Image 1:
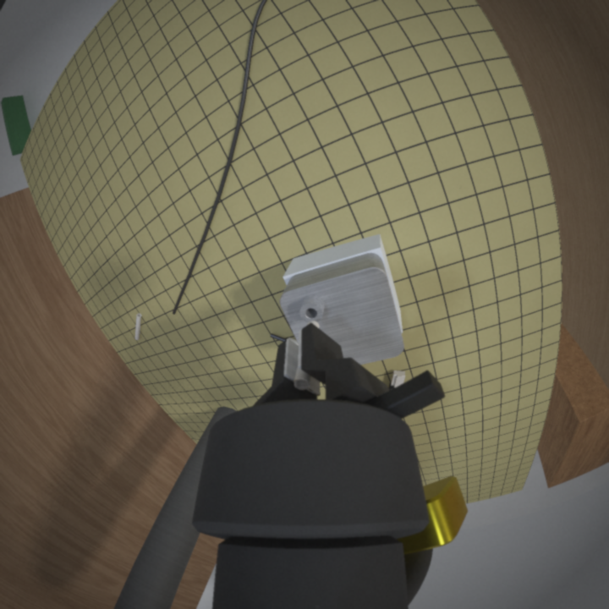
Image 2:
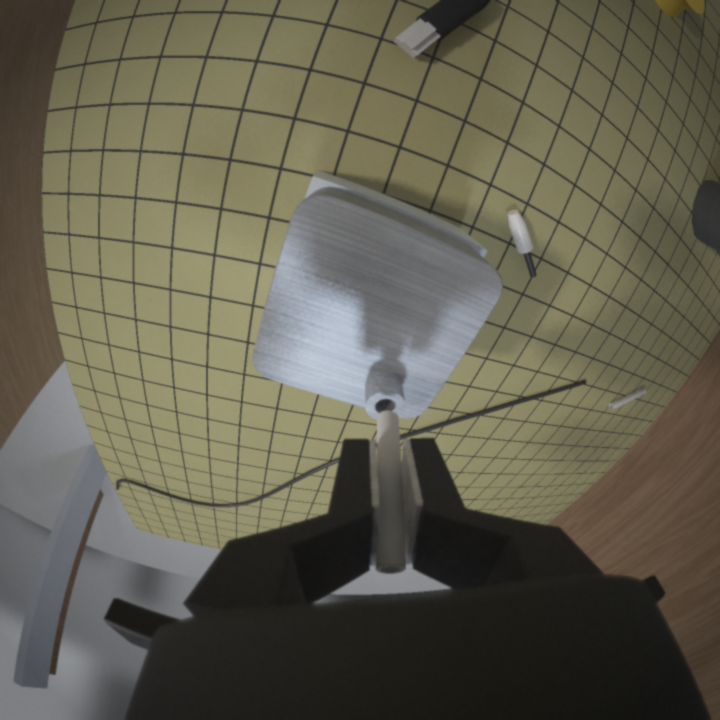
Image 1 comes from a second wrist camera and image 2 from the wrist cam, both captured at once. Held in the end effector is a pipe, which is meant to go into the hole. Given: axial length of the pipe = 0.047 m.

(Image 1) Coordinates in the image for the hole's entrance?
(311, 313)
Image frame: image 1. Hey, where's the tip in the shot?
(313, 326)
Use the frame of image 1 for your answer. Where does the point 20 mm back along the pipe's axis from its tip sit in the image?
(309, 346)
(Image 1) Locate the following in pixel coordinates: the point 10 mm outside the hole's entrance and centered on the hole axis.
(308, 322)
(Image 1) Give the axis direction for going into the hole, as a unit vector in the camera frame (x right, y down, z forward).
[0.16, -0.47, 0.87]
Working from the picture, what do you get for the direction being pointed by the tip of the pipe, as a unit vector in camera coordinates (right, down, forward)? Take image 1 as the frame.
[0.13, -0.45, 0.88]
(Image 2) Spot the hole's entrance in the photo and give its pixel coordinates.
(385, 406)
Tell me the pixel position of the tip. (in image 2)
(387, 418)
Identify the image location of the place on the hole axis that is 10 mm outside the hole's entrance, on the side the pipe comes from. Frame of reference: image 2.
(387, 428)
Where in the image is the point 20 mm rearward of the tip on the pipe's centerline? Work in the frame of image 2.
(389, 471)
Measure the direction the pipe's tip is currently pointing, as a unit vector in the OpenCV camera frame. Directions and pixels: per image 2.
[0.04, -0.57, 0.82]
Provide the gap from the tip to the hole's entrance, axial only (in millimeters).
8.9 mm
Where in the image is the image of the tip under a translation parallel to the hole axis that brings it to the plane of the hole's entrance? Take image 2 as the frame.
(386, 398)
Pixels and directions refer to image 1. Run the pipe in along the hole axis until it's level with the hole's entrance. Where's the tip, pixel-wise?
(315, 317)
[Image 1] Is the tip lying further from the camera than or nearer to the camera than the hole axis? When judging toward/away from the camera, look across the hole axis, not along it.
further
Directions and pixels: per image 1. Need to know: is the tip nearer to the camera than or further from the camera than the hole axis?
further
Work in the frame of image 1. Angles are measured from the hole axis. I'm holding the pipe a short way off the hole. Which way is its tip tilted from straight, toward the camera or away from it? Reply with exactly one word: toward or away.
away
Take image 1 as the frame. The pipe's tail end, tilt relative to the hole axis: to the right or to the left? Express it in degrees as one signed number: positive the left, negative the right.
-1
